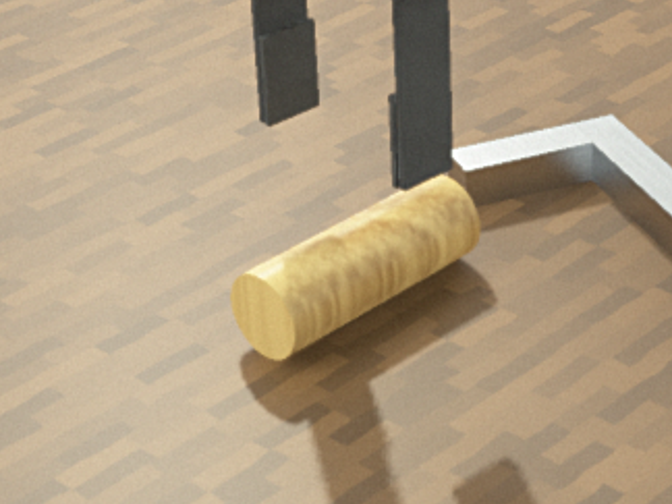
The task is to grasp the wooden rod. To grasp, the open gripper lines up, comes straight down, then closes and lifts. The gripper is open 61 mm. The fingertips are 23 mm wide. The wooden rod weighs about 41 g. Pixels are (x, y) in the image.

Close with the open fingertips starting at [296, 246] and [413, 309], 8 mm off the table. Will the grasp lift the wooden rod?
Yes.
